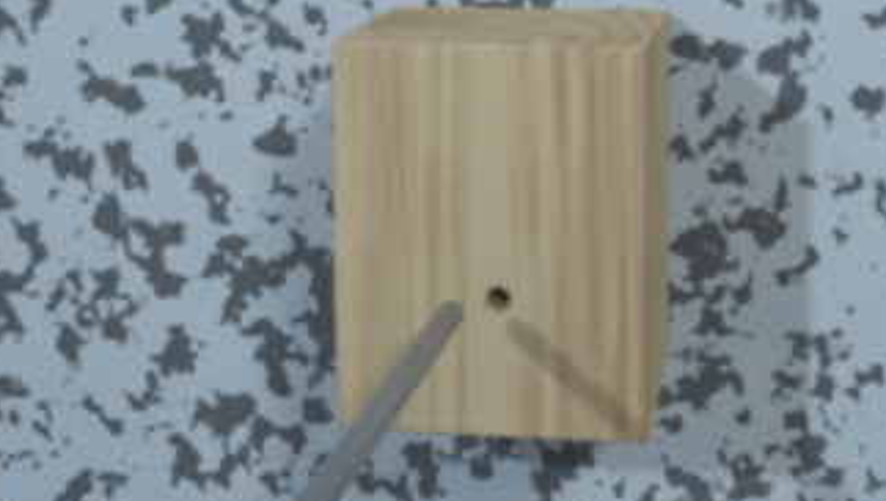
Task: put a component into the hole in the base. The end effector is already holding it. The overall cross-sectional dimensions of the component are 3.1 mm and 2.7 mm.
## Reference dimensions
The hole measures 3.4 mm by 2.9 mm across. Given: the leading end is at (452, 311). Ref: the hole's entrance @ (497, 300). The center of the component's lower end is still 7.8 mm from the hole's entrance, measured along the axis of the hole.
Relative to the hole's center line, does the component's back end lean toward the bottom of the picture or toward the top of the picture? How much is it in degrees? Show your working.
Leading end at (452, 311)
30 mm back along its center line: (367, 430)
If it were straight, that would be at (368, 439)
The difference has a component of 9.1 px toward the top of the picture
At about 10.56 px/mm, that's 9.1 / 10.56 = 0.9 mm
Its back end leans asin(0.9 / 30) = 2° that way, so its leading end points toward the bottom of the picture
Answer: Up, 2 degrees
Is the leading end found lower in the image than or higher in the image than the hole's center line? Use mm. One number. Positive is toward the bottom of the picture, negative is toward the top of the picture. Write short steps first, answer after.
Leading end at (452, 311), hole at (497, 300)
Gap along the axis ≈ 7.8 mm
Pushed straight in, it lands at (469, 286)
Its miss has a component of 13.0 px toward the top of the picture
Scale that way ≈ 8.14 px/mm
Offset = 13.0 / 8.14 = 1.6 mm
Answer: -1.6
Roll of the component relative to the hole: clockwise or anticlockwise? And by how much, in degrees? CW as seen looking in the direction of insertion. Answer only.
0 degrees
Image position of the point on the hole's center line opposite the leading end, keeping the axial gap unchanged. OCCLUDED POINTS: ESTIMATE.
(482, 326)
